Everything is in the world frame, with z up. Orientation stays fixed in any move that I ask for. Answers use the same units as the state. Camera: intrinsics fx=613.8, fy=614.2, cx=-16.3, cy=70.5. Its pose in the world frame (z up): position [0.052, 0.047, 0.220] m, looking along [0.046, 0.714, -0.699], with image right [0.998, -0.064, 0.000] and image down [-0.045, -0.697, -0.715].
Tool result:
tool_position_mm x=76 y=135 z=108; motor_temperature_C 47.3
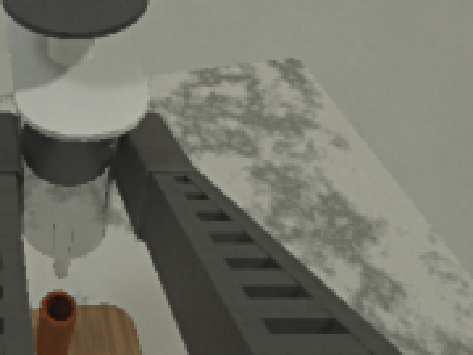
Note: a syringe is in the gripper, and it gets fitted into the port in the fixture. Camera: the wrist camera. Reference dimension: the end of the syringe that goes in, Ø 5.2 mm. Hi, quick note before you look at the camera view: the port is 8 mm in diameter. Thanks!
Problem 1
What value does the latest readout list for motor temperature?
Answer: 47.3 C
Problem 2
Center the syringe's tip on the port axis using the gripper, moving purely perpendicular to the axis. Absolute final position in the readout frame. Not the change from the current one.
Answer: x=76 y=130 z=108
